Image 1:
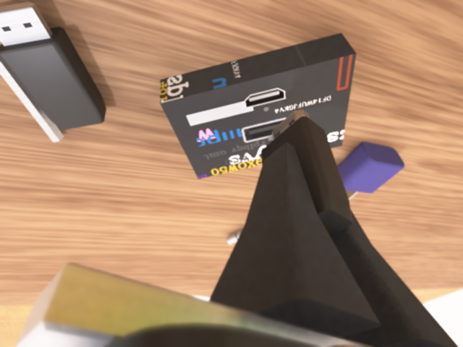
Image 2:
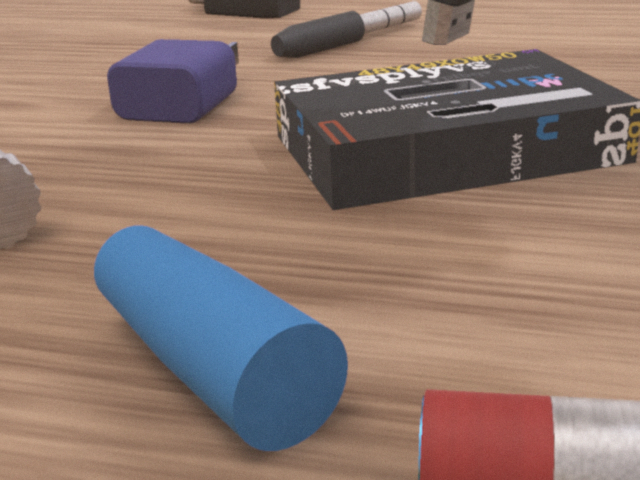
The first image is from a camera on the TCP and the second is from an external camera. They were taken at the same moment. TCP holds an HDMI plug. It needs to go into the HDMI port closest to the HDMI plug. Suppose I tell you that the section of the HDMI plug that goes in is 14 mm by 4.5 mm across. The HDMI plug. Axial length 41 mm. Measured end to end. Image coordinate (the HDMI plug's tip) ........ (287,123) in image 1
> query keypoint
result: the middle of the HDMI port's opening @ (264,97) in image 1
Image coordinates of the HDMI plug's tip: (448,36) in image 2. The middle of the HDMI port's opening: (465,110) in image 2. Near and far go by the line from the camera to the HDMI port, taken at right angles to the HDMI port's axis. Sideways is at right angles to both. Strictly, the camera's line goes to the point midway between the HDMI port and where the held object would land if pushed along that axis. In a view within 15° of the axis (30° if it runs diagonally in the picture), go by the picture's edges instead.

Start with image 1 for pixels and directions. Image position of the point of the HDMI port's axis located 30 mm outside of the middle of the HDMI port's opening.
(284,159)
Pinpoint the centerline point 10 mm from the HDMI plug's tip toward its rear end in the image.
(292,143)
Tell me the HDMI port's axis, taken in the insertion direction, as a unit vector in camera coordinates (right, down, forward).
[-0.14, -0.79, 0.60]
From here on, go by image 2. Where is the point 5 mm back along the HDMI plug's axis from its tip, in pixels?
(452,12)
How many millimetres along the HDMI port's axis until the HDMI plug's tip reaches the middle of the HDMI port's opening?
16 mm
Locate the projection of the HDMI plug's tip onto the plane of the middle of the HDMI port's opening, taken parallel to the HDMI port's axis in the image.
(447,114)
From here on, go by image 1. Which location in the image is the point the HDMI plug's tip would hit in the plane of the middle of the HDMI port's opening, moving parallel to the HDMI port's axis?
(276,92)
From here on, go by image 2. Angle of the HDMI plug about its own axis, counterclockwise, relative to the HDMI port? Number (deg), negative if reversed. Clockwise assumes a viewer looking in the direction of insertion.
39.6
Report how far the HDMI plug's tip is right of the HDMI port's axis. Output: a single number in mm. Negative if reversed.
-4
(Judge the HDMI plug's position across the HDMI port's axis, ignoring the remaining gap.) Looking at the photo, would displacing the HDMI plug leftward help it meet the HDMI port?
No
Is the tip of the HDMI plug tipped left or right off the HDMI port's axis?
left
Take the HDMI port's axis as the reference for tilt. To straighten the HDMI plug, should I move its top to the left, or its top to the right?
Top to the left
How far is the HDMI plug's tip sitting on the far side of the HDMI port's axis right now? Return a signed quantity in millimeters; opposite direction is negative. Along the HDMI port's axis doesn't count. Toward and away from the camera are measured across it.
-3
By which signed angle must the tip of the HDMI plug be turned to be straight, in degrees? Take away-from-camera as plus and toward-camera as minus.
-4.1°
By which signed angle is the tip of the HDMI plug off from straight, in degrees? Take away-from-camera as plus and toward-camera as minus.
+4.1°
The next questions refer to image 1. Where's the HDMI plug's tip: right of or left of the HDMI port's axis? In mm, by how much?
5 mm right
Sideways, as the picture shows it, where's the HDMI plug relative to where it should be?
Too far right
